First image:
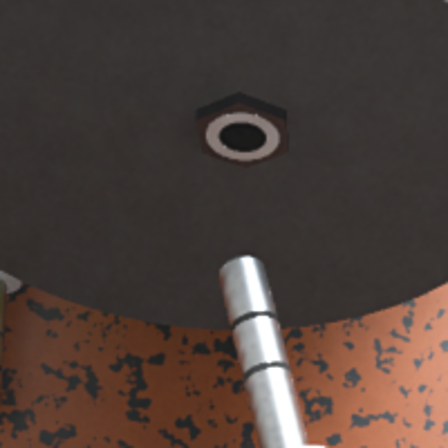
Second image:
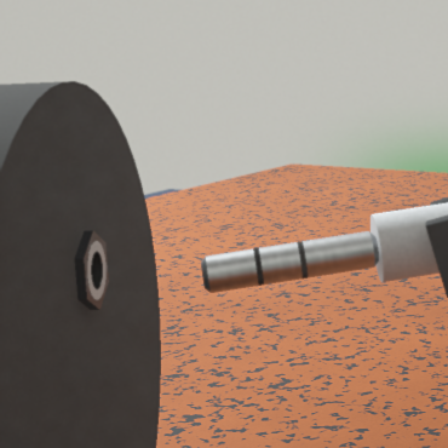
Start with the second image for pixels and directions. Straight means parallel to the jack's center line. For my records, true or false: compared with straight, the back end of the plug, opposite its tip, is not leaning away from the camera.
False
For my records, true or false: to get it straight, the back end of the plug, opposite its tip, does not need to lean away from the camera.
True
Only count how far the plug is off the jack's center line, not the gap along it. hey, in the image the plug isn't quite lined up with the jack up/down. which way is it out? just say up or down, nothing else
down
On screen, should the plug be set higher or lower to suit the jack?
higher
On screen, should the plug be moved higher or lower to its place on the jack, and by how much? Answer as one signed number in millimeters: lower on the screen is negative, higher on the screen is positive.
+1.4 mm
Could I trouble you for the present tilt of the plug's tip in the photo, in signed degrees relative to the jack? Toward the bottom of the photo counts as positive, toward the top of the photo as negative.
+7°
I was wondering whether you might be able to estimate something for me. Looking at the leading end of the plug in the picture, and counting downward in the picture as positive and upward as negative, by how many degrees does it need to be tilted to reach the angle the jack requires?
-7°
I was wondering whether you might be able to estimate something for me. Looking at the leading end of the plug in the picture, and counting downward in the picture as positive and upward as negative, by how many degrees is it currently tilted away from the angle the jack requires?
+7°
